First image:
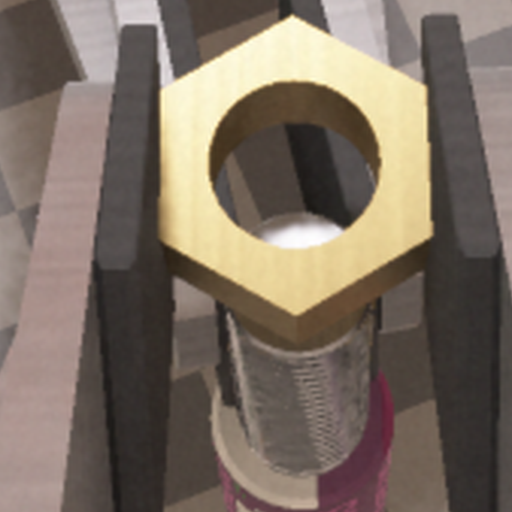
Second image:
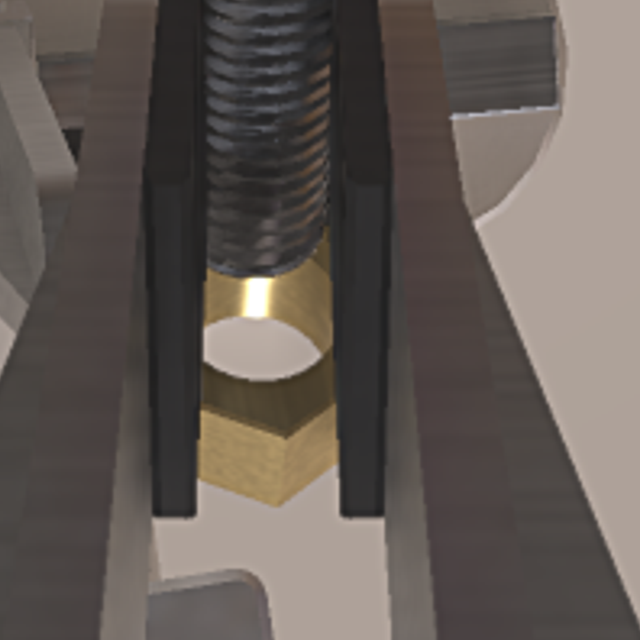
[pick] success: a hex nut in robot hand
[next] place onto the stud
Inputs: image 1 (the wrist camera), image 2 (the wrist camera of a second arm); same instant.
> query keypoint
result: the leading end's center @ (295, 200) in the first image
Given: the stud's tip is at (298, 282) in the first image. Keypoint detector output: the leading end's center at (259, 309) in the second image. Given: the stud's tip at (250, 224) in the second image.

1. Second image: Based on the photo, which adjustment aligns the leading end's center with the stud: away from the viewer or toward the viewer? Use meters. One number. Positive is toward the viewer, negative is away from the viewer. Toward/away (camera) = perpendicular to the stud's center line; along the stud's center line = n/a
-0.0043
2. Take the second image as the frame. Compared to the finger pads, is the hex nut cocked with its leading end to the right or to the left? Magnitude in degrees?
0°
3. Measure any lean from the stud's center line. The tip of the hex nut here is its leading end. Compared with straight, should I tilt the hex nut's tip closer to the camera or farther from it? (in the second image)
Farther from the camera.
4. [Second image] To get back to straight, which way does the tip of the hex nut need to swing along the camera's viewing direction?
Away from the camera
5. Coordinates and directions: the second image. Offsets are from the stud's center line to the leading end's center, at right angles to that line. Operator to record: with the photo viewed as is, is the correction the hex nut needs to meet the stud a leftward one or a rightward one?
Leftward
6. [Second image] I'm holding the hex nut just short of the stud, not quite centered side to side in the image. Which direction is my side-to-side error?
Rightward.
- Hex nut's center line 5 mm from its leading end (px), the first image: (294, 178)
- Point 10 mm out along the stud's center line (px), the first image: (296, 229)
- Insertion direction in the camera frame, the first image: [0.02, 0.46, 0.89]
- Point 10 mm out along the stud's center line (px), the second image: (243, 323)
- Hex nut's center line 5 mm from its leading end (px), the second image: (254, 352)
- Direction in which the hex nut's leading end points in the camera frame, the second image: [0.06, -0.72, -0.69]
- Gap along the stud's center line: 0.0031 m
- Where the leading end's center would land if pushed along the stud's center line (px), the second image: (261, 277)
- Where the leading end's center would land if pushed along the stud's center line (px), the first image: (296, 217)
